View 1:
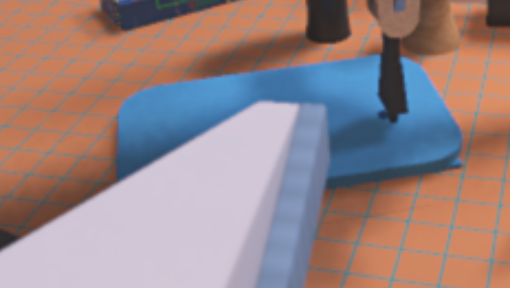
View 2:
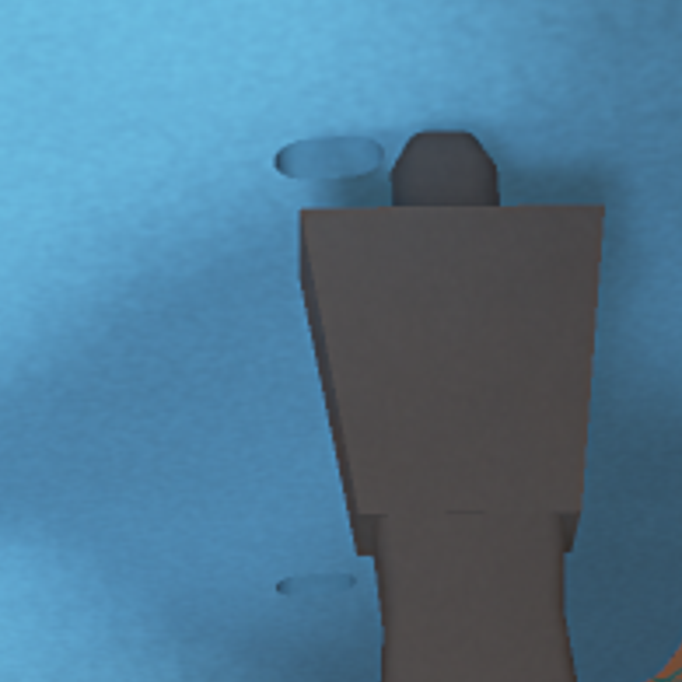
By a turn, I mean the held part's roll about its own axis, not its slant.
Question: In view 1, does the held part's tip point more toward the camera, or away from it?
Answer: Away

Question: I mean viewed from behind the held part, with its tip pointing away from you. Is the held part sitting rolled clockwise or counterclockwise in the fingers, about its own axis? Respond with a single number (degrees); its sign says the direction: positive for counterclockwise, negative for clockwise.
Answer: 0
